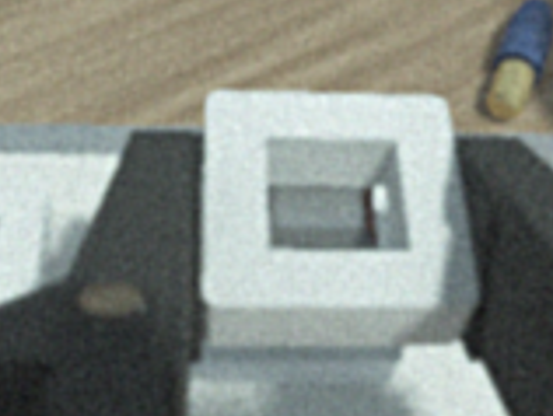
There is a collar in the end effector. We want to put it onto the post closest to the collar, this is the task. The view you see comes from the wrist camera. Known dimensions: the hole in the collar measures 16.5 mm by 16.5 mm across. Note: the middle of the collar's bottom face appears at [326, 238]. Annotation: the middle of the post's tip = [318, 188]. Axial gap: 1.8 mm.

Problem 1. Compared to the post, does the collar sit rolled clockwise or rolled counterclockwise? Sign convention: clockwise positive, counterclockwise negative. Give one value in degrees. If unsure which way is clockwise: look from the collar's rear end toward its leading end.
0
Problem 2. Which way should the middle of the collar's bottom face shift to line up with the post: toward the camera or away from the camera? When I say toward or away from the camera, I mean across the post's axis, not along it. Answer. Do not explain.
away
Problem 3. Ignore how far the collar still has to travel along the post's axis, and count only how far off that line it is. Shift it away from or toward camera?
Away
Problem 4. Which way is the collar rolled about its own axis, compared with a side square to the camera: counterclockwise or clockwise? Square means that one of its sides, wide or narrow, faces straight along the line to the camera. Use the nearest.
counterclockwise
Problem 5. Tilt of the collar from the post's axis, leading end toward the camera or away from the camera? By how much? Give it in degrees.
toward, 6 deg
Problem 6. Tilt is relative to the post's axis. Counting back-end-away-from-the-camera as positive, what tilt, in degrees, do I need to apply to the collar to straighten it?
-6 degrees
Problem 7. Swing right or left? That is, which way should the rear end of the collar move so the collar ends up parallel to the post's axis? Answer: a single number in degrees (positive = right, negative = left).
1
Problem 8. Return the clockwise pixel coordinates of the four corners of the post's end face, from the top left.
[273, 150], [359, 151], [364, 227], [275, 226]
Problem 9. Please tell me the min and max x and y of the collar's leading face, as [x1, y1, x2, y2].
[202, 141, 459, 347]
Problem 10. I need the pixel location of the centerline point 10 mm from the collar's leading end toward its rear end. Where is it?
[335, 192]
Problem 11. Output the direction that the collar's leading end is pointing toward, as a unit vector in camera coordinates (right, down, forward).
[-0.01, 0.61, 0.79]
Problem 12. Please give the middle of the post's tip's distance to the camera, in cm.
12.7 cm
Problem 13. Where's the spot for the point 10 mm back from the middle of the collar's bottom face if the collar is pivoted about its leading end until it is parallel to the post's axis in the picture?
[336, 200]
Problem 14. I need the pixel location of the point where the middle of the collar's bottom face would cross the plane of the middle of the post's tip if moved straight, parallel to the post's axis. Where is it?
[324, 245]
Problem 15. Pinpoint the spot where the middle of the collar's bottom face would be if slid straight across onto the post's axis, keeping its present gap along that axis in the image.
[320, 181]
